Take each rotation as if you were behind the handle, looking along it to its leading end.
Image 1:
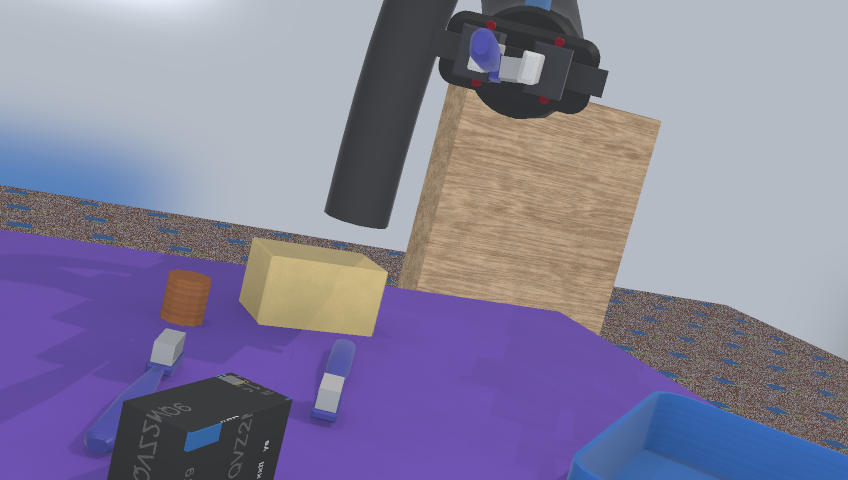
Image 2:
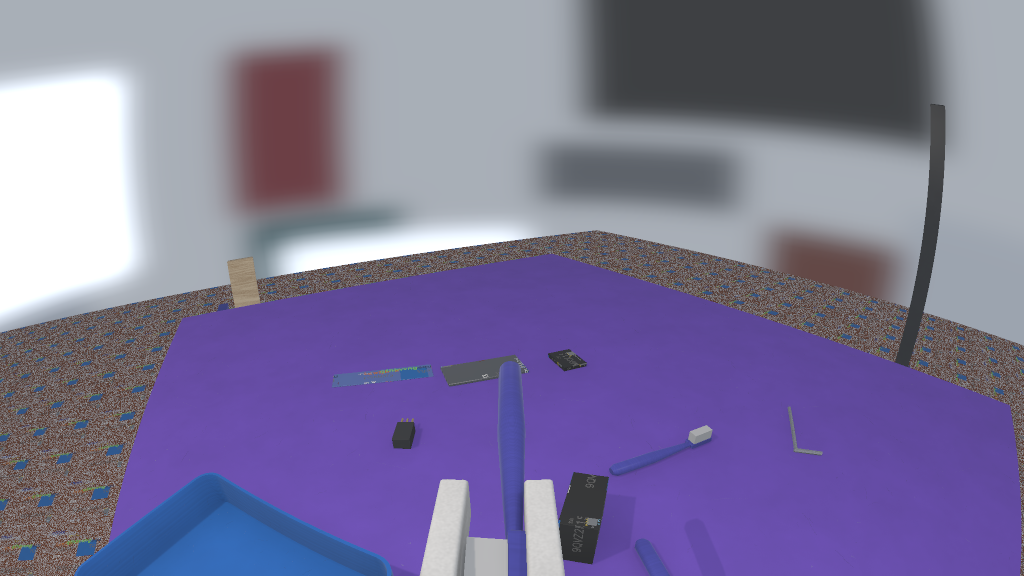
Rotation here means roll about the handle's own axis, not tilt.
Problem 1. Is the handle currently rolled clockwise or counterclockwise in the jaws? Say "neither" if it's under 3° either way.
Clockwise

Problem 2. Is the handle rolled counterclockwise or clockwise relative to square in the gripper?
Clockwise
